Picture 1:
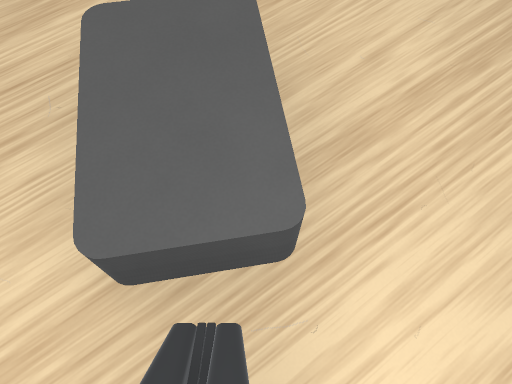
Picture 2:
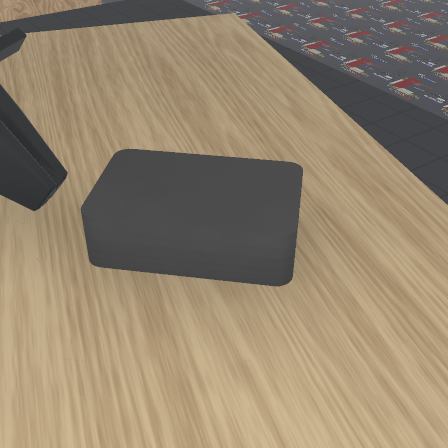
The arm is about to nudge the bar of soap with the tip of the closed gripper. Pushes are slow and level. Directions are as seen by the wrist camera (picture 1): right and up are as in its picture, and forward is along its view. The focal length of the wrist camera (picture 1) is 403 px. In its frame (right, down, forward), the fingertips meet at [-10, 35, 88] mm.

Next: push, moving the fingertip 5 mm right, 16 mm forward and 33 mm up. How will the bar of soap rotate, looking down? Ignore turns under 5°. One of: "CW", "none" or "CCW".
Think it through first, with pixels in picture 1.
The push goes from [208, 350] to [236, 199].
In picture 1, it goes mostly up.
The center of mass is at [186, 126]. Projected to the push's height, it's at [185, 121].
The push's line passes right of the center of mass.
Pushing up, right of the center of mass, turns it counterclockwise.
Answer: CCW
